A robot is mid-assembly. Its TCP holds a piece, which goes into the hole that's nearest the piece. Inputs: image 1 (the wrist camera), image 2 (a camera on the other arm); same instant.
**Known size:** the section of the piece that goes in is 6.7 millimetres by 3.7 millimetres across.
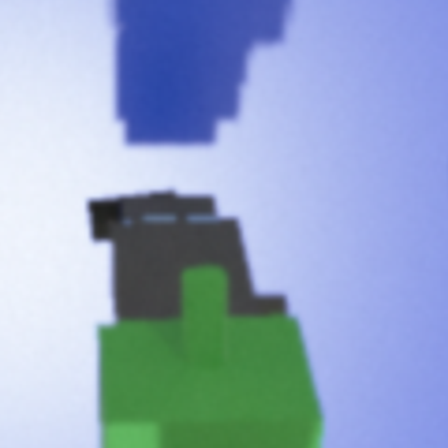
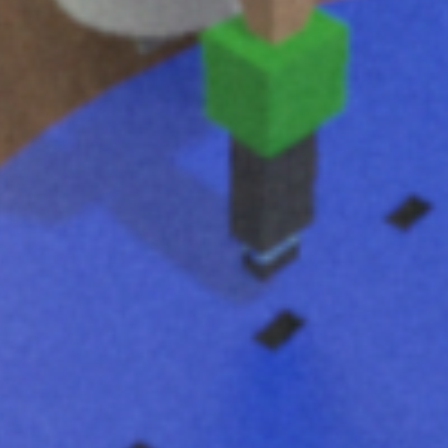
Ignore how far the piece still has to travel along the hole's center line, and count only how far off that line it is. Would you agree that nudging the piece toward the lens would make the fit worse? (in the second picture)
No
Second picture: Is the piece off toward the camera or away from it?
away
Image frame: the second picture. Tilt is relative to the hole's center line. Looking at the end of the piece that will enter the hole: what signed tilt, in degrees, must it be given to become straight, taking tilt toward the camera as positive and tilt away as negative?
-2°
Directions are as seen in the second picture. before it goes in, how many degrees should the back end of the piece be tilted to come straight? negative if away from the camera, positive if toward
+2°
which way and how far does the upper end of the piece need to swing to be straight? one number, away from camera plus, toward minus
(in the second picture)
-2°
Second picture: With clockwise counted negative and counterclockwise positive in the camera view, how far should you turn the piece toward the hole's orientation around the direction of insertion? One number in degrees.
+6°
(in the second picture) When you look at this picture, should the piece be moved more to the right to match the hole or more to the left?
right
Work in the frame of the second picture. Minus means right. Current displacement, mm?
1.0 mm
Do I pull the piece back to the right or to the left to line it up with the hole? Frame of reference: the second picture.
right
